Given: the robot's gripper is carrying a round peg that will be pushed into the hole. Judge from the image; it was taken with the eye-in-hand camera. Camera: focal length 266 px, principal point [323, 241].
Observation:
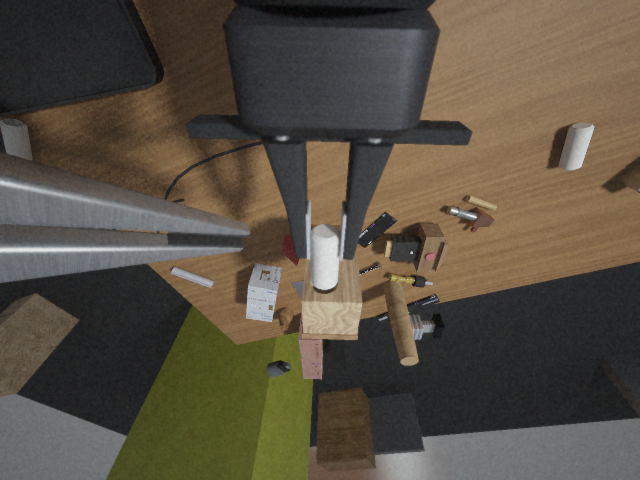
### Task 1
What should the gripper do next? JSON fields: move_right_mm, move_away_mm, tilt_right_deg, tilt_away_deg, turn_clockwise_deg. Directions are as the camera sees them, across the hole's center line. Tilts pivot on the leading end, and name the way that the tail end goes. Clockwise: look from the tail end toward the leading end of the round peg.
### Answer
{"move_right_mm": 0.0, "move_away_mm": 16.8, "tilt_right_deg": 0, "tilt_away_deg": 0, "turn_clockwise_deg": 0}
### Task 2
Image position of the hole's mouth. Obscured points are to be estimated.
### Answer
[324, 283]
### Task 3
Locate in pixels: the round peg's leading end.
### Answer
[324, 281]
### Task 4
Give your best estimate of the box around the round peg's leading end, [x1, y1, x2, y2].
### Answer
[314, 274, 334, 289]
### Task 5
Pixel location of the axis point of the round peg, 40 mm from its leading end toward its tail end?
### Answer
[325, 232]
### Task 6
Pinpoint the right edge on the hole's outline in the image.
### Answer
[336, 283]
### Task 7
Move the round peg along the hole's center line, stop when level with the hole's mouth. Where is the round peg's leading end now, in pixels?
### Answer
[323, 301]
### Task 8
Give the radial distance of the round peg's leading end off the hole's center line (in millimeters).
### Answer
17 mm
